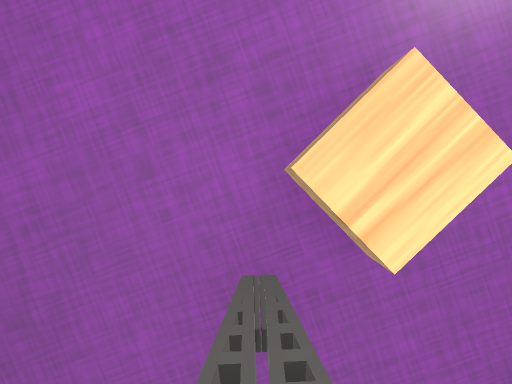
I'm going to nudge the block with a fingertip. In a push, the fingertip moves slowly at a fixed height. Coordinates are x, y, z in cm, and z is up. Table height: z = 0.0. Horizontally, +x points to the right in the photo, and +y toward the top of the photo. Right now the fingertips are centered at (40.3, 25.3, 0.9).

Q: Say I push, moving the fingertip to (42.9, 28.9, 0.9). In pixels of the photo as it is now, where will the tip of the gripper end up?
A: (329, 190)

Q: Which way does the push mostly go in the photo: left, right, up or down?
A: up

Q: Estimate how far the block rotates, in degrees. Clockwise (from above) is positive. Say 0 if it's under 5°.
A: 7

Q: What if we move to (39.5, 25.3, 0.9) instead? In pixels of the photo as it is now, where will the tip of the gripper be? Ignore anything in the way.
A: (237, 286)

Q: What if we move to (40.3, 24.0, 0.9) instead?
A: (258, 320)

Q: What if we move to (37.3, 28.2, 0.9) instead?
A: (179, 210)
